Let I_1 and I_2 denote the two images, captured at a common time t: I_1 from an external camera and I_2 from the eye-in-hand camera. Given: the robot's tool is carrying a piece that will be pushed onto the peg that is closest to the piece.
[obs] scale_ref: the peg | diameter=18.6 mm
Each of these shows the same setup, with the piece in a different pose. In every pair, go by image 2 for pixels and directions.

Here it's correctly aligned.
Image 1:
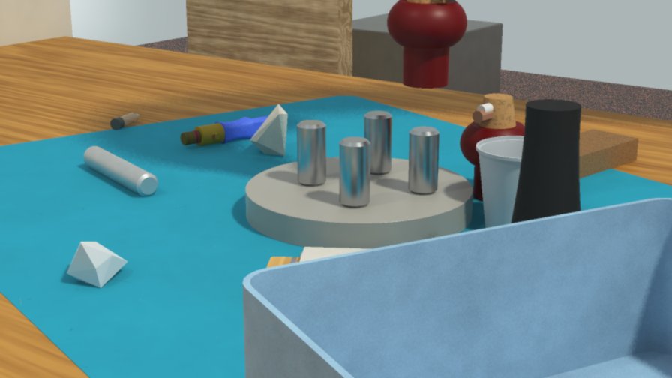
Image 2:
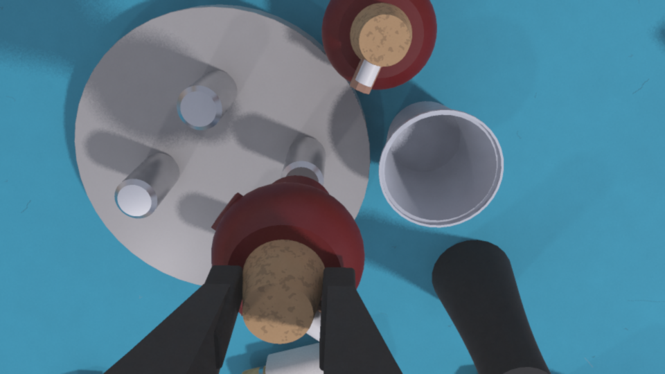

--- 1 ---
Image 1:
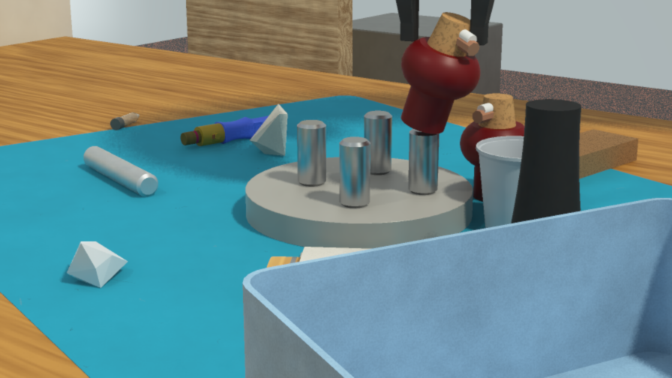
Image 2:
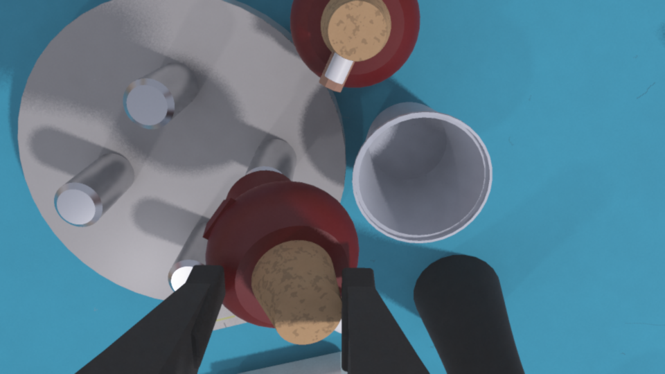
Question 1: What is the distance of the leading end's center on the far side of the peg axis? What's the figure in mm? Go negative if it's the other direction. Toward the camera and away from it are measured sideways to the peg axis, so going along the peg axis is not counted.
3.6
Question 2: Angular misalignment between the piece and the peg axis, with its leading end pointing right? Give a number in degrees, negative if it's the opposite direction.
-17
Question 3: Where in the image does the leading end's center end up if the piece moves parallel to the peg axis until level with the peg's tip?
(264,200)

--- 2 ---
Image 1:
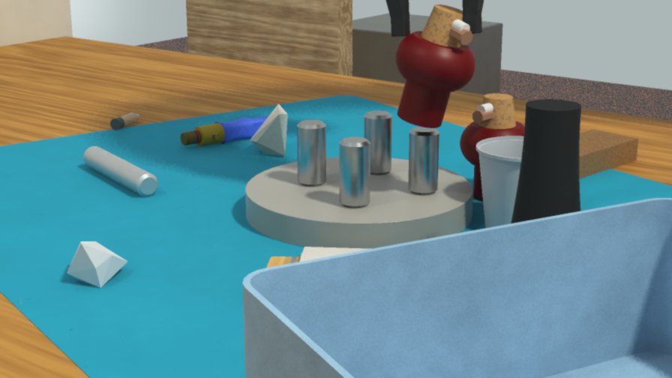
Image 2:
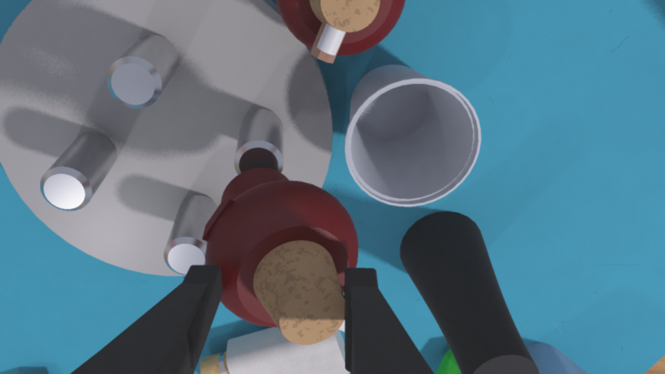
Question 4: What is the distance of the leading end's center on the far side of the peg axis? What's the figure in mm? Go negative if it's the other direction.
10.9
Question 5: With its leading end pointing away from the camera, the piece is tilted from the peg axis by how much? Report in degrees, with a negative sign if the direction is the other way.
2
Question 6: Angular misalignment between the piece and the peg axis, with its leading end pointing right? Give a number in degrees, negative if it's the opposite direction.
-14
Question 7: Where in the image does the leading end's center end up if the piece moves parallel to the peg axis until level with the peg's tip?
(259,191)
